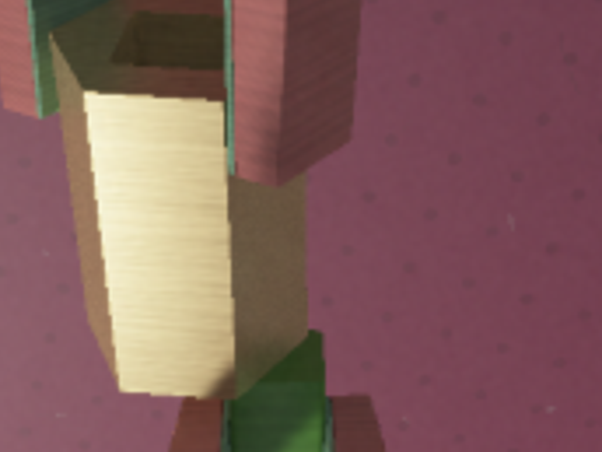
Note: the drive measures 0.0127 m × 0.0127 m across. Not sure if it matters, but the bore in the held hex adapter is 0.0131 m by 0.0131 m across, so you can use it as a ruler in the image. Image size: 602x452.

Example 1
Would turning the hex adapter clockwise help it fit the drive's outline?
No.
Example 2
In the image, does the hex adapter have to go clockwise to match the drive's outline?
No.
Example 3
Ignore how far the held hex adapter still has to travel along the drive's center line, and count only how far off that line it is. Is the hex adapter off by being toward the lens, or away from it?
Away from the lens, 4 mm.
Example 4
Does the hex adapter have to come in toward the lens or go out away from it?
in
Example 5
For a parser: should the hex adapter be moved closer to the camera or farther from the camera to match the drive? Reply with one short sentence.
It should be moved closer to the camera.
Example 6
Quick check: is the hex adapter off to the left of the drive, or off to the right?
It's off to the left.
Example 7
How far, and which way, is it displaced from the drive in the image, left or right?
11 mm left
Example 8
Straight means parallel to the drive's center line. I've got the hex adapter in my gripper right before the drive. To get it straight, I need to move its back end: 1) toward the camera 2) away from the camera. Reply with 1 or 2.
2
